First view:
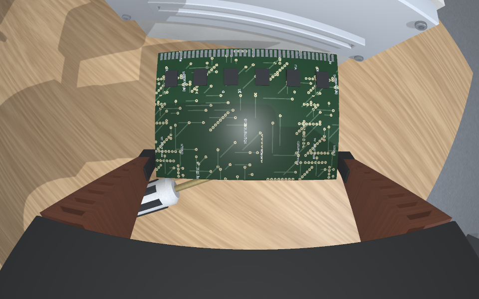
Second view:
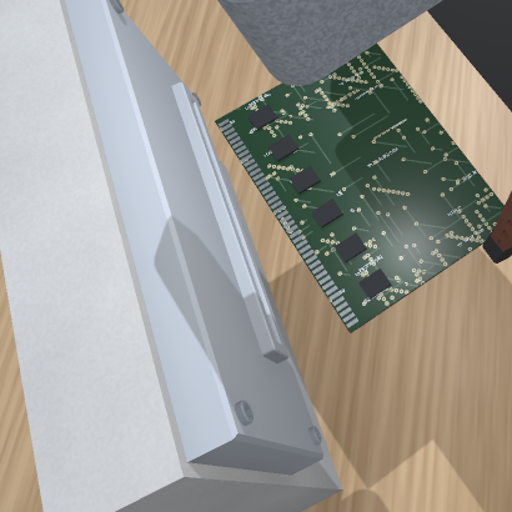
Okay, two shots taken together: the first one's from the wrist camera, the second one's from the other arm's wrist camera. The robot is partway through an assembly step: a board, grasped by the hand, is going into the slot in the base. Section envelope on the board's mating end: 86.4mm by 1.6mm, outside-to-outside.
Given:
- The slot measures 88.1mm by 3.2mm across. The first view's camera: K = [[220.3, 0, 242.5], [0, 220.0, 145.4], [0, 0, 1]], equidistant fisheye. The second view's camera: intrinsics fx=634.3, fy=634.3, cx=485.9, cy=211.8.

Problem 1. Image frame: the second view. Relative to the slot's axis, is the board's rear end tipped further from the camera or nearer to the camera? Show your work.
If it were straight, the board would be seen about 81° from end-on
It's seen about 87° from end-on
Its rear end leans 87 - 81 = 6° further from the camera, so its leading end points nearer to the camera
Answer: further
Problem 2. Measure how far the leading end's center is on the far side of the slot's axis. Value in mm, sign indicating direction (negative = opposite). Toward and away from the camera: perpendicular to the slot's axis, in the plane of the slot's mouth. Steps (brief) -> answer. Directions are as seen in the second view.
The second view: leading end at (278, 221), slot at (231, 208)
The first view: leading end at (247, 49), slot at (258, 20)
Let g be the gap along the axis, d the offset away from the second view's camera, and s the offset downward in the second view
s ≈ 9.2 mm
In the second view it looks 10.6 mm out along the axis: 0.98 g + 0.21 d = 10.6
In the first view it looks -2.8 mm across the axis (right is positive): 0.49 d - 0.87 s = -2.8
Solving: g = 8.5 mm, d = 10.6 mm
Answer: 10.6
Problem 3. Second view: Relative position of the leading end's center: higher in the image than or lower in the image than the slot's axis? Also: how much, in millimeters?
lower, 9.2 mm
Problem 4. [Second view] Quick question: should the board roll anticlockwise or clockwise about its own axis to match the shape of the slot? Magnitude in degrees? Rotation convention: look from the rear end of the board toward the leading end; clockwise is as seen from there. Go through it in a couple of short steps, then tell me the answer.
Across its leading end, its midline runs from (218, 126) to (346, 327)
Matched to the slot, that would run from (222, 132) to (343, 324)
So it's rolled about 5° anticlockwise
Answer: clockwise, 5 degrees
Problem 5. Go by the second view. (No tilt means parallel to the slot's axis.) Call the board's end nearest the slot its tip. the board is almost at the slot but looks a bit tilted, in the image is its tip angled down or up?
its tip is angled down.
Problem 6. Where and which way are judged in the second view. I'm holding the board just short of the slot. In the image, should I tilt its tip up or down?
Up
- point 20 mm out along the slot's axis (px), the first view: (251, 63)
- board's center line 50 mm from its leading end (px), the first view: (246, 157)
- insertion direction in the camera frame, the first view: [0.17, -0.99, -0.04]
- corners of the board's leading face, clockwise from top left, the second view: (217, 125), (219, 127), (347, 328), (345, 327)
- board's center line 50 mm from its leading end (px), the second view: (412, 138)
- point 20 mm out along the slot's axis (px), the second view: (295, 179)
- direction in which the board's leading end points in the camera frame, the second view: [-0.81, 0.54, -0.22]
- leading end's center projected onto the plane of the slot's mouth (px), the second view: (252, 232)
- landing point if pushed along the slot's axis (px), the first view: (250, 33)
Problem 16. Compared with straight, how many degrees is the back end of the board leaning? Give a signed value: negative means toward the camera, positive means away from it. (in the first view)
+2°
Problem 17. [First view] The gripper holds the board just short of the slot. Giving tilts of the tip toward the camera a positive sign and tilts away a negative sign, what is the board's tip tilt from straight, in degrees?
+2°
